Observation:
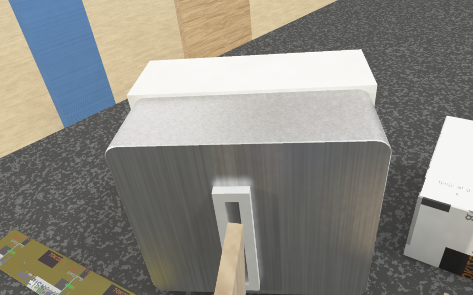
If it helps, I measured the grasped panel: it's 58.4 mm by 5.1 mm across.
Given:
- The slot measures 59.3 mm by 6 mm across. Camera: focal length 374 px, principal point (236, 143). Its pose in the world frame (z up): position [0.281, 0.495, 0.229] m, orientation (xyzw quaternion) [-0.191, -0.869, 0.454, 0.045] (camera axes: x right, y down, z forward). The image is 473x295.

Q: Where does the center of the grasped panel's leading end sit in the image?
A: (238, 261)

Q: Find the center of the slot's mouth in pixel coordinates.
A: (238, 247)

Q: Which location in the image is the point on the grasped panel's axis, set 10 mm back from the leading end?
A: (234, 287)

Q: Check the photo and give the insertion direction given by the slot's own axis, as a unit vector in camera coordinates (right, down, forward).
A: [0.09, -0.59, 0.80]

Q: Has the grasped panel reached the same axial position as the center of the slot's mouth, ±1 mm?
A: No

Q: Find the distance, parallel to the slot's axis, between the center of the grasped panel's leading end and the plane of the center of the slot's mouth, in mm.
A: 22.5 mm

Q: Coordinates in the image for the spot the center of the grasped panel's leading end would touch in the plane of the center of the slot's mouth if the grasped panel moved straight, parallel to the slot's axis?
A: (242, 217)

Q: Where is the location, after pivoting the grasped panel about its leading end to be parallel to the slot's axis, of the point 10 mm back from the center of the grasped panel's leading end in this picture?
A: (235, 285)

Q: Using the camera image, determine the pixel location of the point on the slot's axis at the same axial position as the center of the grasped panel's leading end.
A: (233, 291)

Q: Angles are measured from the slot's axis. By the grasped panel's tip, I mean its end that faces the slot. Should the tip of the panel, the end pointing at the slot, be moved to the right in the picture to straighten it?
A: No

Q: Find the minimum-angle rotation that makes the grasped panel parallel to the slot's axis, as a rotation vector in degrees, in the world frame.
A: [10, -5, 5]

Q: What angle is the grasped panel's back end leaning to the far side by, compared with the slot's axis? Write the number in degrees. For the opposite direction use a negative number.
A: 12

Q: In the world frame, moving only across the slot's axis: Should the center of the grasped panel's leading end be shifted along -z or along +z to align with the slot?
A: -z

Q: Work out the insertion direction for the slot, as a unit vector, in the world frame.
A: [-0.46, -0.89, 0.00]

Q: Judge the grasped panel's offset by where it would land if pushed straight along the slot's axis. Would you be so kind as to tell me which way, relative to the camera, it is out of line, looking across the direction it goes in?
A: Toward the camera

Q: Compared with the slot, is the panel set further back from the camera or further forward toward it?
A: Further forward

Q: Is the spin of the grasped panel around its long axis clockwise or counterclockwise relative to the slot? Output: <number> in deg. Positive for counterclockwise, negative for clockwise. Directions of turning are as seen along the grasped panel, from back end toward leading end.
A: -5

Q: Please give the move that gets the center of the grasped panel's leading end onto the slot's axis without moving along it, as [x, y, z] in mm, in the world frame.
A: [3.5, -1.8, -20.0]
